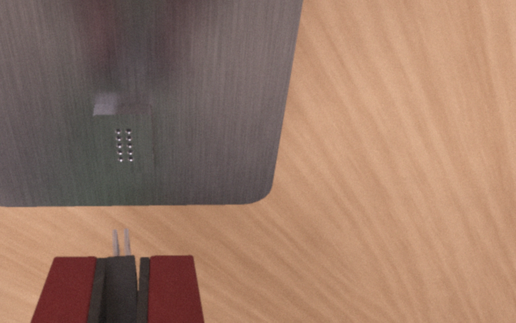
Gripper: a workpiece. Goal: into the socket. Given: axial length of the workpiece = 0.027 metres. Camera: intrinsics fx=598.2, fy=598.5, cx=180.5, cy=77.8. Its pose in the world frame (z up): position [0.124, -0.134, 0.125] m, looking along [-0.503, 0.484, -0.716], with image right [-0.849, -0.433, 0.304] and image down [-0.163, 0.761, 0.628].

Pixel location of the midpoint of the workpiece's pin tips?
(122, 239)

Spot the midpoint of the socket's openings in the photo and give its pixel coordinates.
(124, 145)

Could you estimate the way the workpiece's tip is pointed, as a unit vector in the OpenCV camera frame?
[-0.08, -0.77, 0.64]

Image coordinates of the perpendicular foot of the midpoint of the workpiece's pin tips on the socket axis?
(119, 219)

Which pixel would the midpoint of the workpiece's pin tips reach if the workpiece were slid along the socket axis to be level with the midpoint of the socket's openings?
(126, 165)

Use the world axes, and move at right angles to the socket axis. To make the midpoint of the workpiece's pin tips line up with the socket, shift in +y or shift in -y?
-y

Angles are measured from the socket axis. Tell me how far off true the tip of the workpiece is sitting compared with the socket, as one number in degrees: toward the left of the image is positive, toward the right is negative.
5°

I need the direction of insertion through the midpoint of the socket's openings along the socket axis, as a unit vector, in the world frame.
[-0.26, -0.13, -0.96]

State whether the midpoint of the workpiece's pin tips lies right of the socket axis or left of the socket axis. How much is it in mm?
Right, 1 mm

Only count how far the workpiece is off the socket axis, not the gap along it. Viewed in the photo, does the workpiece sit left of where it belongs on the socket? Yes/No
No

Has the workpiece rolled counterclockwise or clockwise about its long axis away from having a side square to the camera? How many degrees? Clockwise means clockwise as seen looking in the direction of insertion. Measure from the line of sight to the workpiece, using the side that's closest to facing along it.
Counterclockwise, 3°

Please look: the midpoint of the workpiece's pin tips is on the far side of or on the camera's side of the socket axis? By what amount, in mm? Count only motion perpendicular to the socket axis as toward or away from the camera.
Far side, 8 mm

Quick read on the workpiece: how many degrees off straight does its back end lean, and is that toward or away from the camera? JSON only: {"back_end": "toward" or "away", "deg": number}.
{"back_end": "away", "deg": 9}

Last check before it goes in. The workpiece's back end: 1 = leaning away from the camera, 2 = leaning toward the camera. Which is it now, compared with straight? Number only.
1

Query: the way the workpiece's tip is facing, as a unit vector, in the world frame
[-0.13, -0.24, -0.96]

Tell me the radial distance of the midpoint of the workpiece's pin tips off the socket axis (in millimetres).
8 mm
